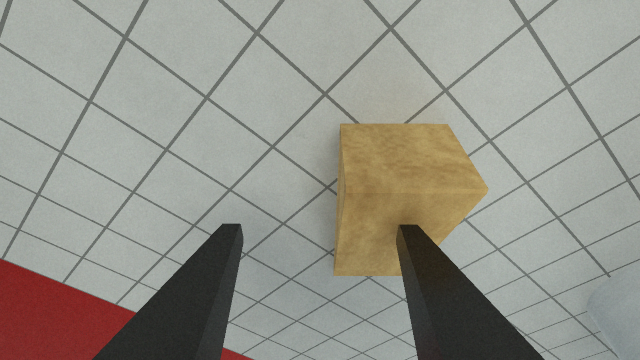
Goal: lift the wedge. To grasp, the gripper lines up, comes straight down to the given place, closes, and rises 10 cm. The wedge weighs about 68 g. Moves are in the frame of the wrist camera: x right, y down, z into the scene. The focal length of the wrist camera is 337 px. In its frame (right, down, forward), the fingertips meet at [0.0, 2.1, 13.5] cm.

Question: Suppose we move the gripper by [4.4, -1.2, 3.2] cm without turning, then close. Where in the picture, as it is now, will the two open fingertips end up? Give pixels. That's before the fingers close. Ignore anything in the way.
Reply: [346, 197] and [471, 197]

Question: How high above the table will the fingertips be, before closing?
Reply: 0.2 cm

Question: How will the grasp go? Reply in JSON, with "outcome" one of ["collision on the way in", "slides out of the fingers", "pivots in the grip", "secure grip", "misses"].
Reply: {"outcome": "collision on the way in"}

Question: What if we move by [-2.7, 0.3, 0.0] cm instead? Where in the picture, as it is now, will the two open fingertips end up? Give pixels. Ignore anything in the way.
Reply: [174, 238] and [329, 238]

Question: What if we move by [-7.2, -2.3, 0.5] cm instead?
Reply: [72, 174] and [221, 175]

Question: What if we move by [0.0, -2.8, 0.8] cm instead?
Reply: [246, 163] and [392, 164]

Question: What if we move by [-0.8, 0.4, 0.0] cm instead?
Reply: [221, 240] and [376, 241]

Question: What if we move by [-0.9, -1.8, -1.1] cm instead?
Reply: [211, 186] and [380, 187]

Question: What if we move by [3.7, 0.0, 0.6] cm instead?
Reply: [335, 229] and [483, 229]

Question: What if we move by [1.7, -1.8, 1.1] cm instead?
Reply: [288, 186] and [431, 186]
